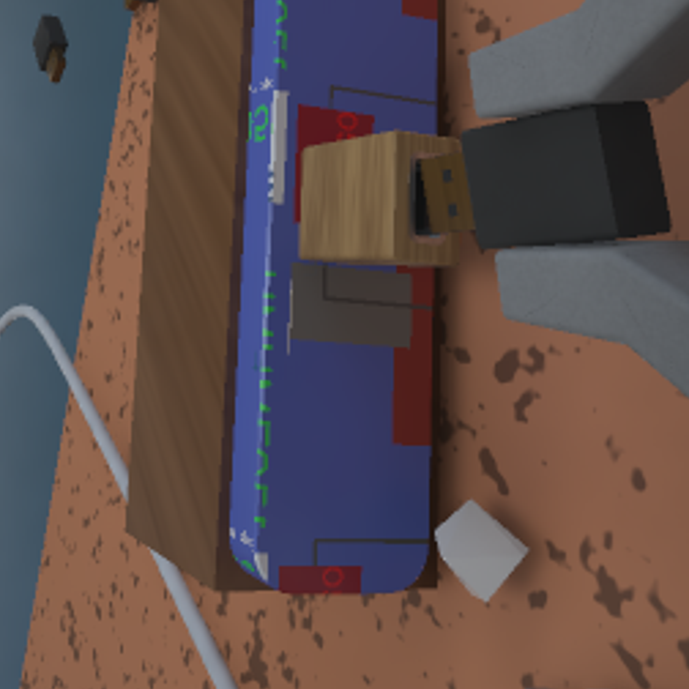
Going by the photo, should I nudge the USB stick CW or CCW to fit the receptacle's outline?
Nudge it 10° CW.
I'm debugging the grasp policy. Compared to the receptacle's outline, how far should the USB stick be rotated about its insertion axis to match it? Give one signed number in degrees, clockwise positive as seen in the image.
10°
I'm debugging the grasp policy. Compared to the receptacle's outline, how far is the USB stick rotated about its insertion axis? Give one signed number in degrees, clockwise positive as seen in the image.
-10°
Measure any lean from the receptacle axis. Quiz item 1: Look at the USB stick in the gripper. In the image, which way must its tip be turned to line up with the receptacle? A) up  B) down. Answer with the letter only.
A
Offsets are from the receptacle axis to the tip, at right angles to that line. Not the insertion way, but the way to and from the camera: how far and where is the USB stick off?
1 mm too close to the camera
